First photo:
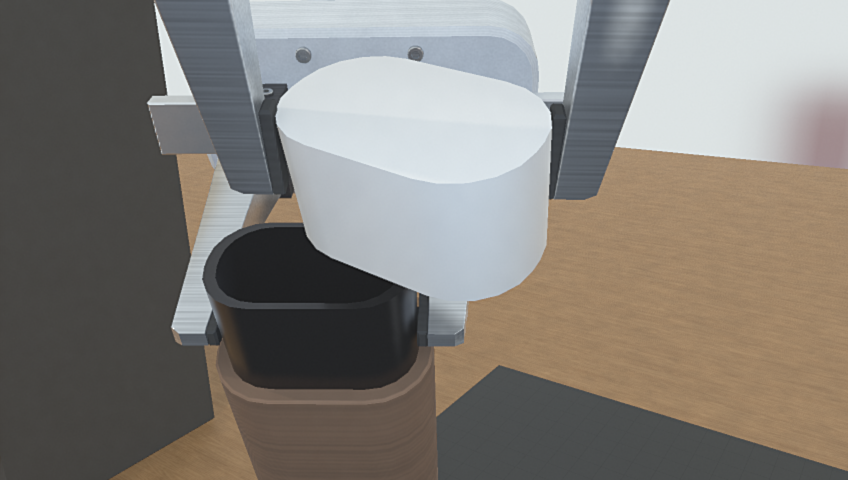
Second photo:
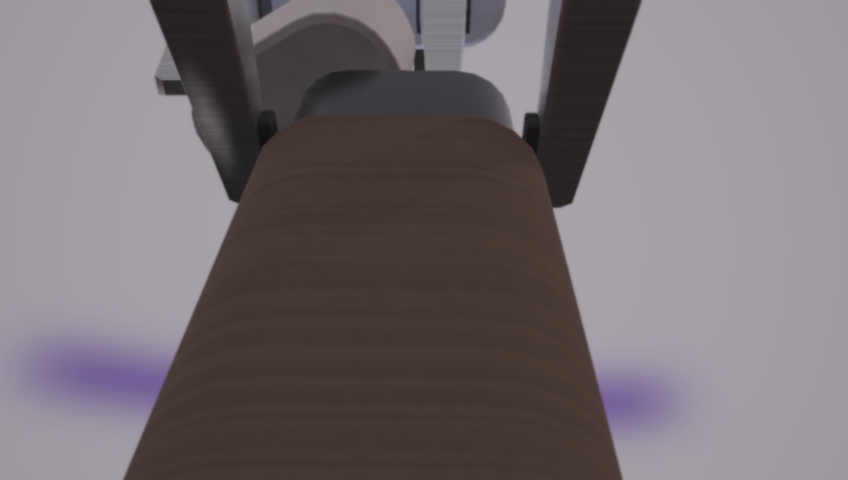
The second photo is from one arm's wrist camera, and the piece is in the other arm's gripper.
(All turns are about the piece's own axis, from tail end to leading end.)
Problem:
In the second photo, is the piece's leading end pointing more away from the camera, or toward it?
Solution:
Toward

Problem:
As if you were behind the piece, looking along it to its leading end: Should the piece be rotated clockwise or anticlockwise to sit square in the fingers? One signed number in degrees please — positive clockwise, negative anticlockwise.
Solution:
-30
